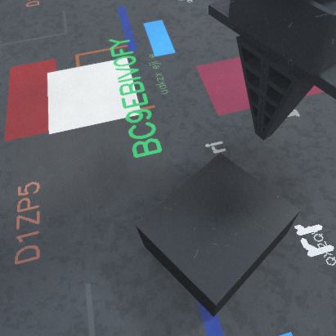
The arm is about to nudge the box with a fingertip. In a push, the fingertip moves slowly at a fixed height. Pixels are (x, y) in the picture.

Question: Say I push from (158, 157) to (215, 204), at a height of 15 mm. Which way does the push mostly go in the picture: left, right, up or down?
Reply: right

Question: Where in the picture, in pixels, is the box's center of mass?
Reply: (217, 229)

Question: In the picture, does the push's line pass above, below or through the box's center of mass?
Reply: Above it

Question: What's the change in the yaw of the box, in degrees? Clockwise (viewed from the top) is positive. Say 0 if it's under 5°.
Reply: 16
